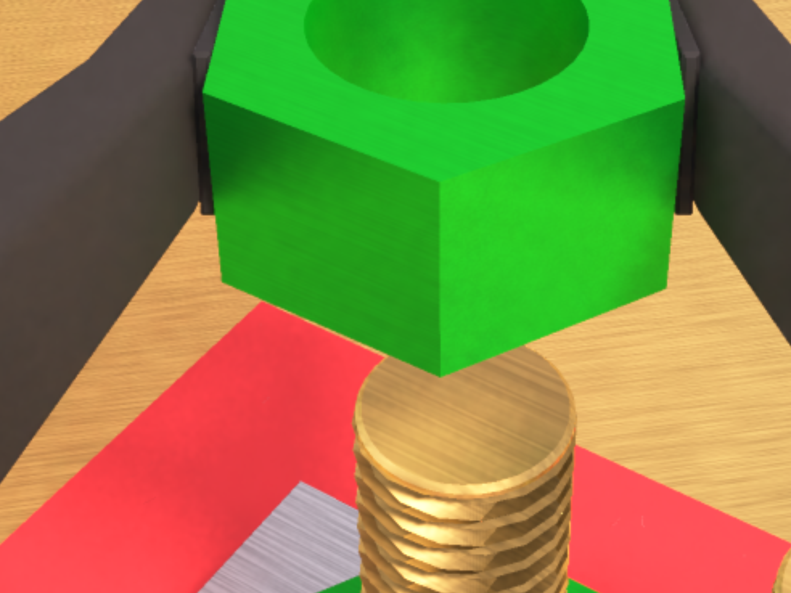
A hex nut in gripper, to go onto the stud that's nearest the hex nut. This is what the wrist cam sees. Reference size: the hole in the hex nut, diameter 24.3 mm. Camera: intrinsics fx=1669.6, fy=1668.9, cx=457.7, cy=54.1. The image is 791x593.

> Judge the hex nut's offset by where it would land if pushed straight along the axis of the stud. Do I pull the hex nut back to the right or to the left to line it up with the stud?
right
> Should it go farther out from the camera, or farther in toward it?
Farther out from the camera, 4 mm.
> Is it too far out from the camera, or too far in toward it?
Too far in toward the camera, 4 mm.
